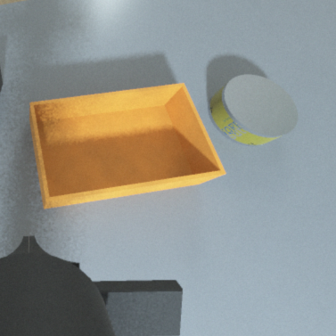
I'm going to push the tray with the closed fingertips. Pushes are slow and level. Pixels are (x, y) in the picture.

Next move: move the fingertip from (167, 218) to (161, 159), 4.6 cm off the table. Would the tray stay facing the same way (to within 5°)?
No
